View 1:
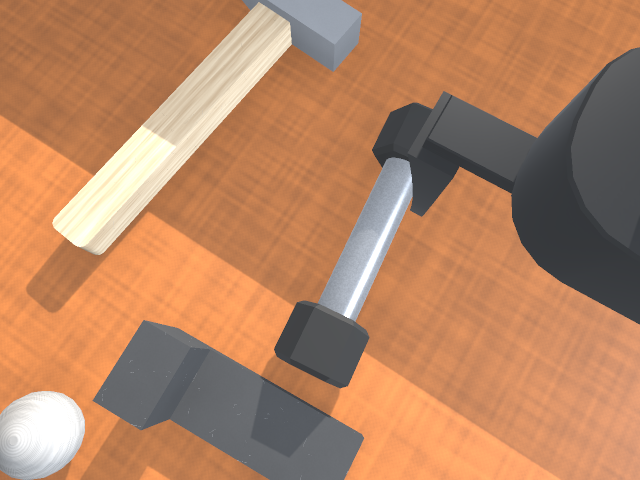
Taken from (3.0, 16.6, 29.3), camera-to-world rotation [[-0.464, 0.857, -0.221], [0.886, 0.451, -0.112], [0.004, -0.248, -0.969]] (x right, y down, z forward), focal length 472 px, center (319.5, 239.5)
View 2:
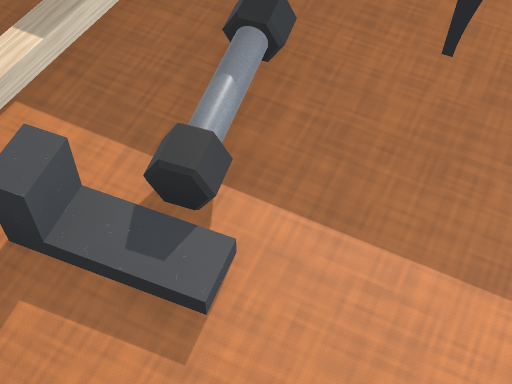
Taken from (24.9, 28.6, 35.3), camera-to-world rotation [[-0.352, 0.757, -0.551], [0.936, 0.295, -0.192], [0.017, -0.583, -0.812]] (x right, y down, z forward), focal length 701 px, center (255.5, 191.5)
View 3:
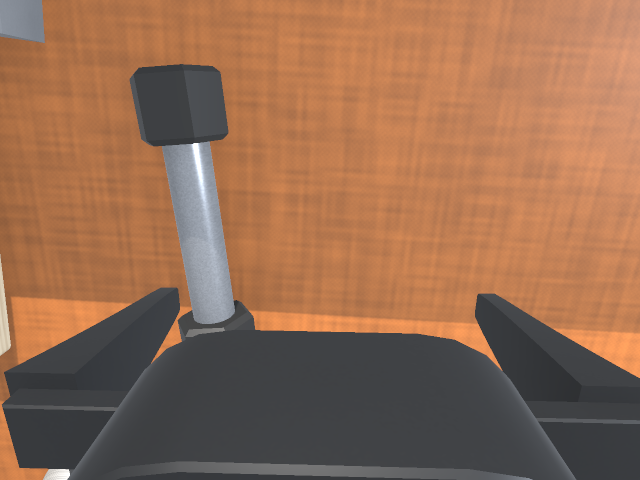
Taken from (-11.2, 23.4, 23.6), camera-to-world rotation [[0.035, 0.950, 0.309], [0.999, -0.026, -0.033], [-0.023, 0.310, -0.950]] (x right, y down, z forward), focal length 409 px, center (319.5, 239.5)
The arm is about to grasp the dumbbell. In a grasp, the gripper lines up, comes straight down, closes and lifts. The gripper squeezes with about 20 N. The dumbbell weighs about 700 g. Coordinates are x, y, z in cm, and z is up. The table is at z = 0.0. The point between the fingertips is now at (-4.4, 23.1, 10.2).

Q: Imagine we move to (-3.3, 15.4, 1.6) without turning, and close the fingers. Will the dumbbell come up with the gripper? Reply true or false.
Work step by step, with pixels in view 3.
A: Open fingertips: (102, 252) and (288, 256)
Their height above the table: 1.6 cm
Way in: clear.
The fingers overlap it by 1.6 cm from their tips.
Width at the pads: 2.3 cm
Once gripped, the pads press on it head-on.
Weight: about 700 g
Center of mass: (201, 233), 1.4 cm horizontally from the middle of where it's gripped
The pads can hold that.
Answer: true
